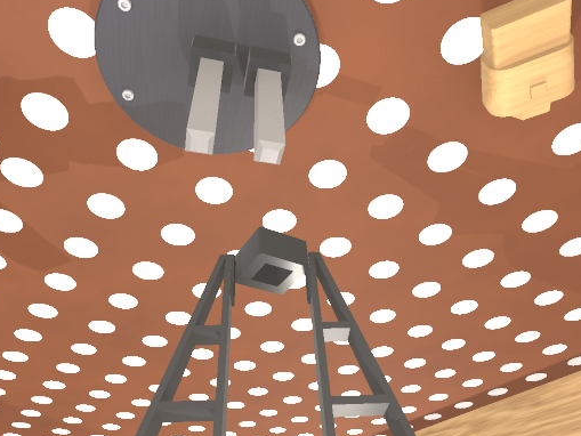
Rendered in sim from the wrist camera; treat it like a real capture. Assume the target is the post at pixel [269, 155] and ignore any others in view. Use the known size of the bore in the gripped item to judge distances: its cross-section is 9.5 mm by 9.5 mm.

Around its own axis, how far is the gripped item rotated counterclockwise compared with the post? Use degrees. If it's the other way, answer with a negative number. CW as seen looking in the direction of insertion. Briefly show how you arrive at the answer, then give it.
Across its leading end, its midline runs from (246, 241) to (293, 255)
Matched to the post, that would run from (243, 245) to (296, 250)
So it's rolled about 18° clockwise
Answer: -18
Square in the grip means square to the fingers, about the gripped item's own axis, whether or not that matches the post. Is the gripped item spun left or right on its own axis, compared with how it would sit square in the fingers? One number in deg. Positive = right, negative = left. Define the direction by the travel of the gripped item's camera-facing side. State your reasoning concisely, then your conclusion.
Across its leading end, its midline runs from (246, 241) to (293, 255)
Square in the fingers, that would run from (243, 249) to (297, 247)
So it's rolled about 30° right
Answer: 30
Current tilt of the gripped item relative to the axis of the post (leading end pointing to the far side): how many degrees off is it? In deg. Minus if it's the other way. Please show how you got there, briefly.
Leading end at (270, 248)
10 mm back along its center line: (271, 275)
If it were straight, that would be at (271, 274)
The difference has a component of 0.7 px to the far side
At about 1.97 px/mm, that's 0.7 / 1.97 = 0.4 mm
Its back end leans asin(0.4 / 10) = 2° that way, so its leading end points to the near side
Answer: -2
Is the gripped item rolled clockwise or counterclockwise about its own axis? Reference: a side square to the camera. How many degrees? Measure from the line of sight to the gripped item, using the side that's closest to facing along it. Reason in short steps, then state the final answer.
Across its leading end, its midline runs from (246, 241) to (293, 255)
Square to the camera, that would run from (243, 249) to (297, 247)
So it's rolled about 31° clockwise
Answer: 31° clockwise
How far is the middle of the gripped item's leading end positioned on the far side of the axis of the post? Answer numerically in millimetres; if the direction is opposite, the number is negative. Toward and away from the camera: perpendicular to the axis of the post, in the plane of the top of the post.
18.2
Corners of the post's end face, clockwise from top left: (262, 148), (279, 150), (275, 163), (259, 161)
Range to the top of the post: 13.9 cm
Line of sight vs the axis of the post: 39°
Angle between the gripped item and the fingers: 2°
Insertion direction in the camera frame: [-0.03, -0.72, 0.70]
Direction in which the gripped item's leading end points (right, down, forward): [-0.05, -0.74, 0.67]
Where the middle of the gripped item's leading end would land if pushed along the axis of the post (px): (269, 196)
